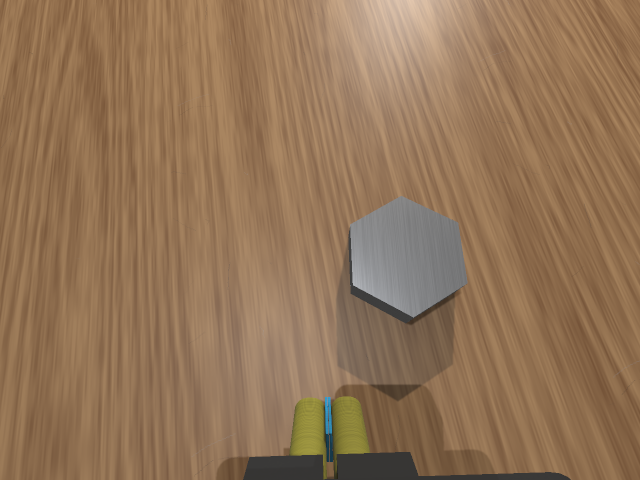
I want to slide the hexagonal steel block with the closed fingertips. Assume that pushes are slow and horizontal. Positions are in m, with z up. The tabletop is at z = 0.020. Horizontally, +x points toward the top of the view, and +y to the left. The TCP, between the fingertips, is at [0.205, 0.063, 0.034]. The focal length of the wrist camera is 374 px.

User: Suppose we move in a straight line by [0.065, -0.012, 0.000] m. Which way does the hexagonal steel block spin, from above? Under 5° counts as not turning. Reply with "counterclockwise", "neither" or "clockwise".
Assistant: clockwise
